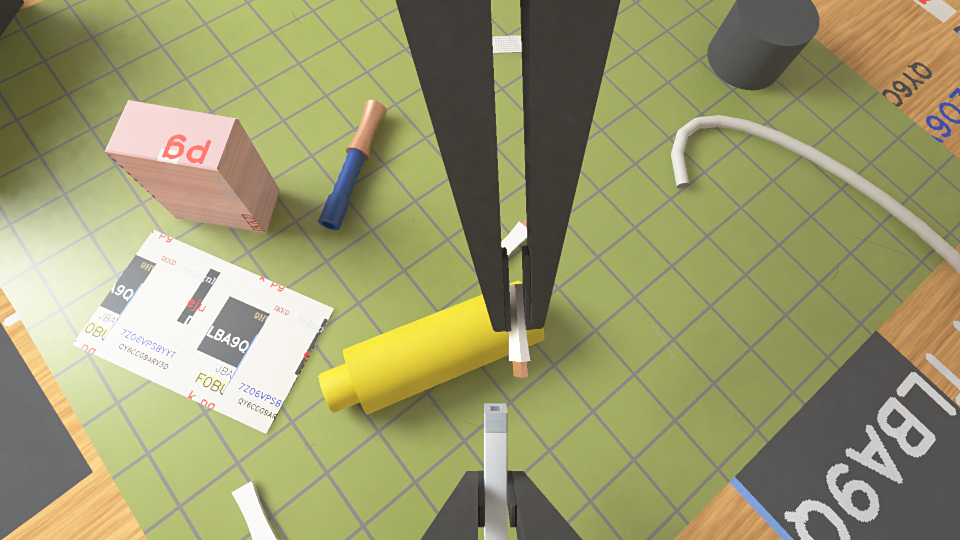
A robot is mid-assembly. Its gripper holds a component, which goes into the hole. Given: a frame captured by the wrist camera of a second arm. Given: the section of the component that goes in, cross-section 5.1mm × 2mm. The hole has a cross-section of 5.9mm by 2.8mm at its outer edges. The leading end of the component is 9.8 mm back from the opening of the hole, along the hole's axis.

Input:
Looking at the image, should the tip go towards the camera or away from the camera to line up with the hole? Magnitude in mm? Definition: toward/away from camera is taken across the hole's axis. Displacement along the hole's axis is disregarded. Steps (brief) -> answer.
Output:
Tip at (520, 376), hole at (495, 408)
Gap along the axis ≈ 9.8 mm
Pushed straight in, it lands at (520, 409)
Its miss has a component of 1.0 px towards the camera
Scale that way ≈ 0.99 px/mm
Offset = 1.0 / 0.99 = 1.0 mm
=> away, 1.0 mm

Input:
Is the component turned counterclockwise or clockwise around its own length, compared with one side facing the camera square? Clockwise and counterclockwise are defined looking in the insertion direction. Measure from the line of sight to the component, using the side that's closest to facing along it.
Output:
counterclockwise

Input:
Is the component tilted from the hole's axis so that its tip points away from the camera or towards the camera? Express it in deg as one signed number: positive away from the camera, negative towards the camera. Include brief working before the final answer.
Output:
If it were straight, the component would be seen about 77° from end-on
It's seen about 82° from end-on
Its back end leans 82 - 77 = 5° away from the camera, so its tip points towards the camera
=> -5

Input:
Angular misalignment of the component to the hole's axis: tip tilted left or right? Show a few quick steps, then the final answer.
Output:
Tip at (520, 376)
20 mm back along its center line: (515, 309)
If it were straight, that would be at (520, 309)
The difference has a component of 5.3 px left
At about 3.37 px/mm, that's 5.3 / 3.37 = 1.6 mm
Its back end leans asin(1.6 / 20) = 5° that way, so its tip points right
=> right

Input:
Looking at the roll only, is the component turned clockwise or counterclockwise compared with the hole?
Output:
counterclockwise

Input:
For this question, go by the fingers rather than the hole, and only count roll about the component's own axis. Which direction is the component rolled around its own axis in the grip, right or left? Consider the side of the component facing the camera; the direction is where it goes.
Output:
right

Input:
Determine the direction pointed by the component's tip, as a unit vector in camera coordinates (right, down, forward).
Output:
[0.07, 1.00, -0.05]
